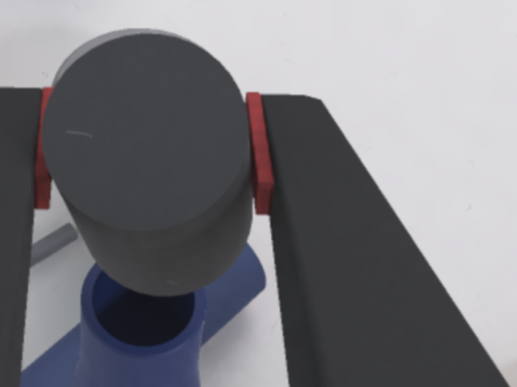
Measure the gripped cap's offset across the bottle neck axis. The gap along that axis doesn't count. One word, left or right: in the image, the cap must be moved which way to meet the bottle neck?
left

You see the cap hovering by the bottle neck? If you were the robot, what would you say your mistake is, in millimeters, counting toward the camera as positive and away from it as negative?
-4.8 mm

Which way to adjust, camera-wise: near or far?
Near.

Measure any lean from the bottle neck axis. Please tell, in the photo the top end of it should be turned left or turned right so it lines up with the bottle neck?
right

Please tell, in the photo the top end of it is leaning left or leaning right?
left

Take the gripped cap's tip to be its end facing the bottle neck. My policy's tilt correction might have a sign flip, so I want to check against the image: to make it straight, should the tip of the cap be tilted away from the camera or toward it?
The tip should be tilted toward the camera.

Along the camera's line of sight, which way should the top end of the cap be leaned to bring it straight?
Away from the camera
